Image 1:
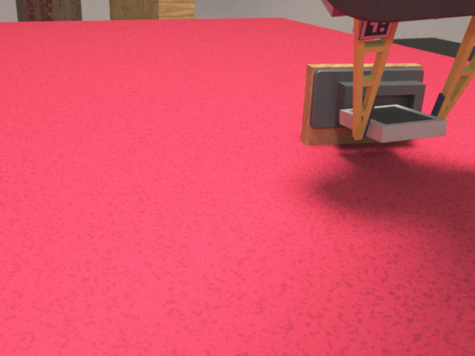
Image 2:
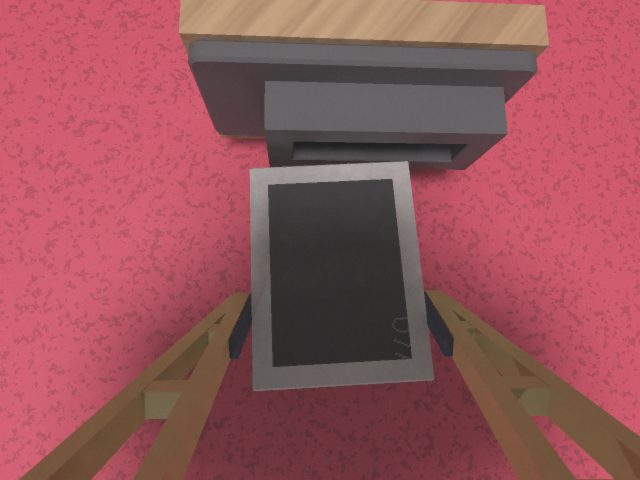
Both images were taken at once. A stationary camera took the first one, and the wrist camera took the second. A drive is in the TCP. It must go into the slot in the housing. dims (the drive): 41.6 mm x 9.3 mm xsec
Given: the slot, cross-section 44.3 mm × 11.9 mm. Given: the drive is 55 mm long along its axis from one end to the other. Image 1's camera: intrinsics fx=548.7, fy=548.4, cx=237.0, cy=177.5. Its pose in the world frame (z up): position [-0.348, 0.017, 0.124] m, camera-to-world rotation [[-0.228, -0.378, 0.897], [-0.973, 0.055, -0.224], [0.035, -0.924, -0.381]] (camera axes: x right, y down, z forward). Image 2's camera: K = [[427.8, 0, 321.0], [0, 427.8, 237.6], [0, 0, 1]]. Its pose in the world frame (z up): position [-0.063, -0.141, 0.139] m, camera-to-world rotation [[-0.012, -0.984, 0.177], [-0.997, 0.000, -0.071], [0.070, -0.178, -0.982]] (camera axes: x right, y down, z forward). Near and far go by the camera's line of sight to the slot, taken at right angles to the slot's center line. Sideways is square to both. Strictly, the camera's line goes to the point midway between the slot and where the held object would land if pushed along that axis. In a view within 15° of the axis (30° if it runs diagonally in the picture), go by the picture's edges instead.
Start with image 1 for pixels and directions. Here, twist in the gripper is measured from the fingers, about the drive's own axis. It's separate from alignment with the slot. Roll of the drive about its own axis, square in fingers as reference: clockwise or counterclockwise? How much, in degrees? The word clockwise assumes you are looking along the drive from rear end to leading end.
2 degrees clockwise
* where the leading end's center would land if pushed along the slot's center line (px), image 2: x=328, y=158
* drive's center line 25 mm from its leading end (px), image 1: x=387, y=121
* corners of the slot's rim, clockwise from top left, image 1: x=354, y=96, x=415, y=94, x=412, y=112, x=352, y=114
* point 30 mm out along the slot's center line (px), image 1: x=406, y=116
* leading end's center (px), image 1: x=368, y=113
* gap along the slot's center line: 3.6 mm
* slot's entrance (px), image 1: x=384, y=104
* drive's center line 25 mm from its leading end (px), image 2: x=334, y=260
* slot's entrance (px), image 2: x=377, y=152
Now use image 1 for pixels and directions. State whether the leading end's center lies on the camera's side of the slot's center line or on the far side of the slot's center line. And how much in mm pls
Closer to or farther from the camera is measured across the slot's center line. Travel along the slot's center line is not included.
8.6 mm to the camera's side
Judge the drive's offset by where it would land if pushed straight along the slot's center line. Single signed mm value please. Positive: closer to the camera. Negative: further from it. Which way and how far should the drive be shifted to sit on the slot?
-8.6
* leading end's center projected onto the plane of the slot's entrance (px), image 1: x=365, y=112
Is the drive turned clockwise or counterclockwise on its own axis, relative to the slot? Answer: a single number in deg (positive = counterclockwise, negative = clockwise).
3
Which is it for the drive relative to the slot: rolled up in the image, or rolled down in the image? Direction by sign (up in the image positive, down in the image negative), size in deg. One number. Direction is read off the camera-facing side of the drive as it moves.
-3
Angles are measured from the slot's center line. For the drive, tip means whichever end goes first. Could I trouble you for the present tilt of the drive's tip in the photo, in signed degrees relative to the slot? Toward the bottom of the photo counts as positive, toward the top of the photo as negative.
+6°
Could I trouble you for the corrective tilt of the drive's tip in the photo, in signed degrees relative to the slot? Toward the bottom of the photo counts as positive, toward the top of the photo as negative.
-6°
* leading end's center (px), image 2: x=328, y=171
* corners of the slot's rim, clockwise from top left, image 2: x=293, y=142, x=468, y=144, x=451, y=161, x=293, y=159
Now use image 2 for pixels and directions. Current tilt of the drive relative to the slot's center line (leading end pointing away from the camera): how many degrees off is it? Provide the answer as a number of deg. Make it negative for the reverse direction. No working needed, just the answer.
5
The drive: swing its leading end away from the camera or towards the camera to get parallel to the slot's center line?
towards
